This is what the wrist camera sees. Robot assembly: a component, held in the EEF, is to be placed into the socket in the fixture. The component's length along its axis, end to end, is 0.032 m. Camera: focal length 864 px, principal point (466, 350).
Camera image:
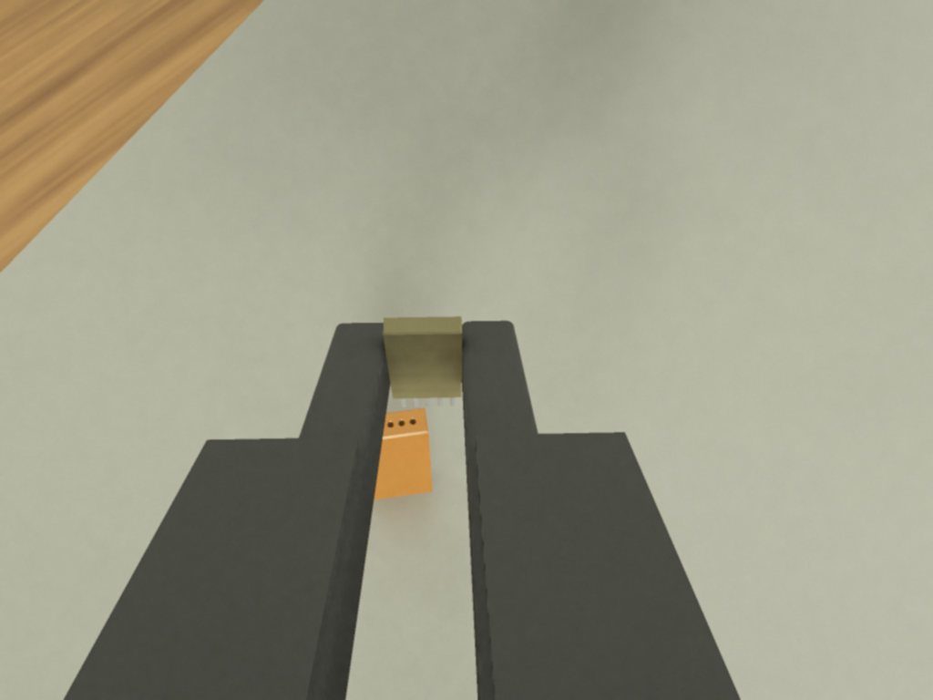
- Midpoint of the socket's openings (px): (390, 424)
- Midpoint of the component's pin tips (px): (428, 404)
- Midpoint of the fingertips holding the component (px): (425, 352)
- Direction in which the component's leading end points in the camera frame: [-0.01, 0.49, 0.87]
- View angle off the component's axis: 26°
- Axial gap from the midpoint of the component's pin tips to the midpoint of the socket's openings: 15.8 mm
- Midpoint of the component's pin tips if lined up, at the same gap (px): (385, 393)
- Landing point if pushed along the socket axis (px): (430, 435)
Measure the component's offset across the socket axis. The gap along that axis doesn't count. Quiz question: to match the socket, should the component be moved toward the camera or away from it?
Away from it
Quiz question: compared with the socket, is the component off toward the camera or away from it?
Toward it
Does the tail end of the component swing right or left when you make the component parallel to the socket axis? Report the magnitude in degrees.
0°
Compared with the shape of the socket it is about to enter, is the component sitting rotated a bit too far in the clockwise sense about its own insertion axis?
Yes
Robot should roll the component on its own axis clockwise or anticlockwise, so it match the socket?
anticlockwise
